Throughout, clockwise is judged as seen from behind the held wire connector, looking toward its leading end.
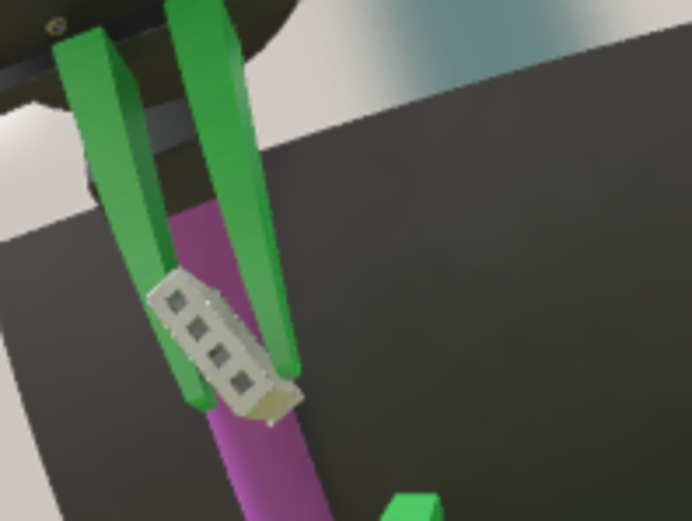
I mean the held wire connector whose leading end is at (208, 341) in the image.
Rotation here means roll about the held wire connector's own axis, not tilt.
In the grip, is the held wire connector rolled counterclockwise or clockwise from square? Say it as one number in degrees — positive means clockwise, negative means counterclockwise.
20.3

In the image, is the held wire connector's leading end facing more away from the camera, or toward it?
Toward

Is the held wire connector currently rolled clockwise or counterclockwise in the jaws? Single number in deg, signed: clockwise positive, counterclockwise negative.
20.3
